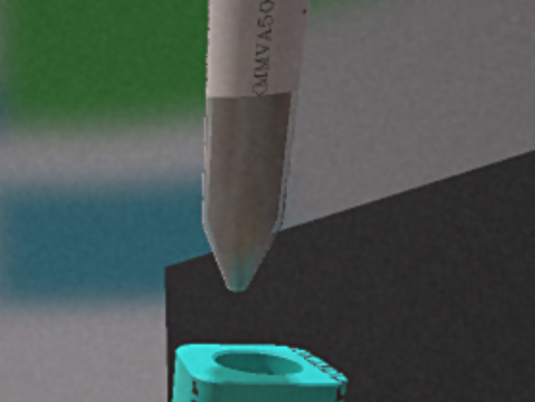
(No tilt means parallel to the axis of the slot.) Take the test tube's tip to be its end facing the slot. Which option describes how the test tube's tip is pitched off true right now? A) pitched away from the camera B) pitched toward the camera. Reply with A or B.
A
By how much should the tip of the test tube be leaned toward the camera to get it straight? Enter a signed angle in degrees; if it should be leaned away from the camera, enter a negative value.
14.6°
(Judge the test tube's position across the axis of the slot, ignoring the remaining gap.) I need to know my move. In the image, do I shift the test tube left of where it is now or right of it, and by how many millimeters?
Right of it, 7.2 mm
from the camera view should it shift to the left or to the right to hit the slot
to the right
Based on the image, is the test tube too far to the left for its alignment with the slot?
Yes
